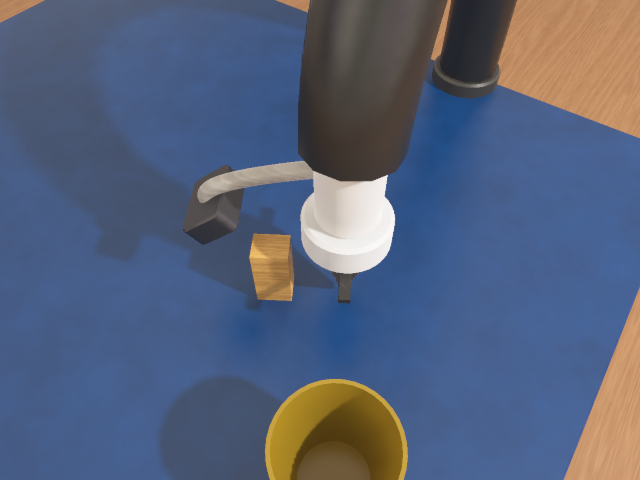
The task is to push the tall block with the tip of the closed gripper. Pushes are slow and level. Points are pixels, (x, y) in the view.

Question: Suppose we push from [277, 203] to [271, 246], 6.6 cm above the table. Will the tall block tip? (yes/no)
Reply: yes
